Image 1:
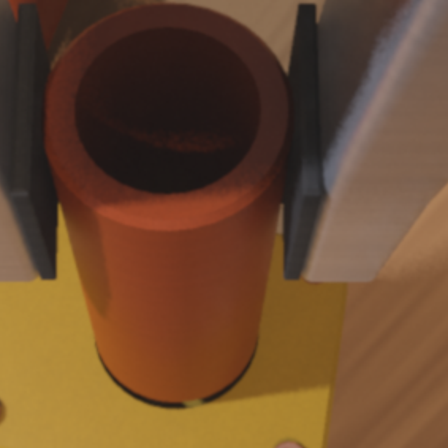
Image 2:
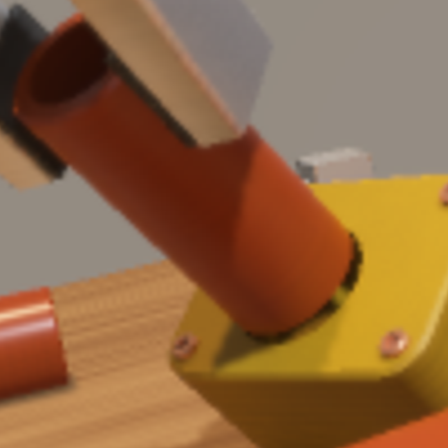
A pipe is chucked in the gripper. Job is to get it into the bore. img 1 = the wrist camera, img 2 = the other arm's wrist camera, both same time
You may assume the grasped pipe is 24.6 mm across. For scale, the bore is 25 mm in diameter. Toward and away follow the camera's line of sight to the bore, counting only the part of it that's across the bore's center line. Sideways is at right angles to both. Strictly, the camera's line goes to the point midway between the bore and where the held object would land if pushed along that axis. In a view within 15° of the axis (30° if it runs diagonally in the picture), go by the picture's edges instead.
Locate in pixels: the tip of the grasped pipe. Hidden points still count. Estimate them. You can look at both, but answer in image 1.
(176, 322)
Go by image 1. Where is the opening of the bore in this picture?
(176, 330)
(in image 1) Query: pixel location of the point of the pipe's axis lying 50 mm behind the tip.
(169, 148)
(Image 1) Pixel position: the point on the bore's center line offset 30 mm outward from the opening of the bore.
(173, 247)
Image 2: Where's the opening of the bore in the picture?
(300, 283)
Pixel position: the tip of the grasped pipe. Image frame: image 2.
(290, 273)
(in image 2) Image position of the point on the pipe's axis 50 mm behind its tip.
(107, 89)
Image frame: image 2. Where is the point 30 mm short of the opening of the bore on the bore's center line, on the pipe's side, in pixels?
(197, 177)
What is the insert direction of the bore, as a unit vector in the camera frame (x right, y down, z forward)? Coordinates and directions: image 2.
[0.45, 0.59, 0.67]
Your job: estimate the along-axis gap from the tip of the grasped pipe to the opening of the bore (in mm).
3.0 mm
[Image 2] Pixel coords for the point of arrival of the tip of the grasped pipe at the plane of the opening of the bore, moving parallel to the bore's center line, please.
(299, 283)
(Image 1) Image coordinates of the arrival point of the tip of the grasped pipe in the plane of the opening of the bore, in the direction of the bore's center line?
(176, 329)
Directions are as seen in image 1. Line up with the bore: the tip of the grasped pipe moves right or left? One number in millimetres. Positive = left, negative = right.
0.0
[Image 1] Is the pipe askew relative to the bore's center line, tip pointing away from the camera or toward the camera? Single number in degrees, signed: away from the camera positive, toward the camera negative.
-1
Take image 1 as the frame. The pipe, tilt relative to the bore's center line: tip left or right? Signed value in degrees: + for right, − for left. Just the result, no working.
0
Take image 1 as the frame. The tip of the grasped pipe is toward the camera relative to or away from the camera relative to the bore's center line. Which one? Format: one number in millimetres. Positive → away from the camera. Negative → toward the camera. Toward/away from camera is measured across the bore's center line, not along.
0.0
